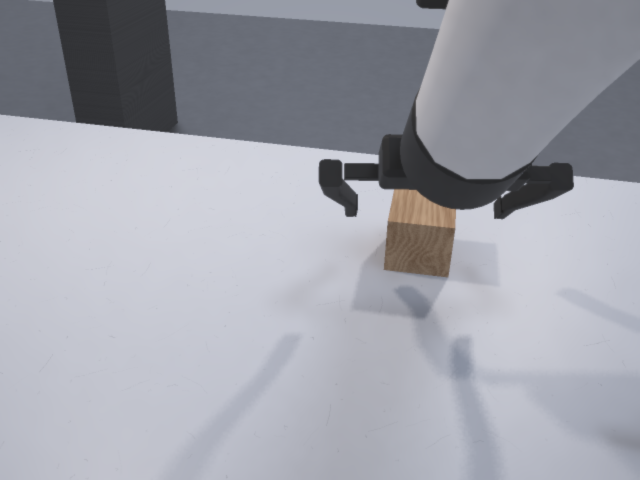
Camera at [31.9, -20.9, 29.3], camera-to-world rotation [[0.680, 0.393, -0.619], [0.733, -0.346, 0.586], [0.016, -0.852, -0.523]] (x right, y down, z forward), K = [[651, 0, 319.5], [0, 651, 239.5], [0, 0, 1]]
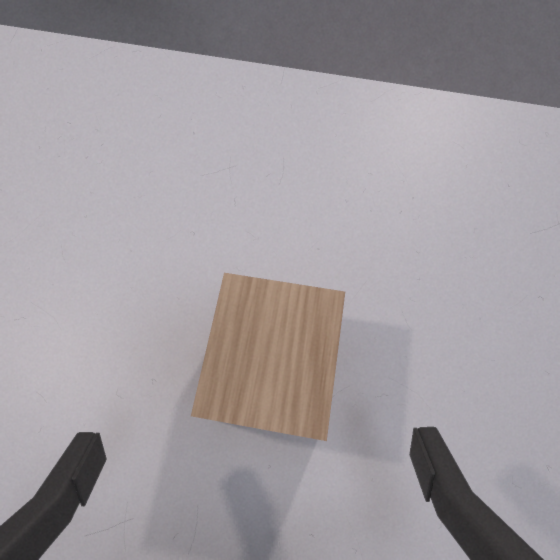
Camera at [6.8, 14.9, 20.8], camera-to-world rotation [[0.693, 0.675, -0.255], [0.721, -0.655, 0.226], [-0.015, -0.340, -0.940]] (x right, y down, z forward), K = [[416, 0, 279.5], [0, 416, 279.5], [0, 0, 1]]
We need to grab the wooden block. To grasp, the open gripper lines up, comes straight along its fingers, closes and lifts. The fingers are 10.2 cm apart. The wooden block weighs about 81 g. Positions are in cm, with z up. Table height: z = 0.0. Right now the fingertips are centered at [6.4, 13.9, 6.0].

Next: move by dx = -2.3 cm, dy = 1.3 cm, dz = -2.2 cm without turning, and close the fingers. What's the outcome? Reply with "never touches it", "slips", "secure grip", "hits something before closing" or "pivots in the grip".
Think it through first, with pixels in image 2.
Open fingertips: [118, 375] and [371, 371]
Their height above the table: 3.8 cm
Way in: clear.
The fingers overlap it by 1.6 cm from their tips.
Width at the pads: 5.6 cm
Once gripped, the pads press on it about 15° from head-on.
Weight: about 81 g
Center of mass: [273, 360]
The pads can hold that.
Answer: secure grip

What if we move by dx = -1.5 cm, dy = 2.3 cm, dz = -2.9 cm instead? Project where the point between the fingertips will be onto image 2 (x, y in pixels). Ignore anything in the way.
[277, 372]
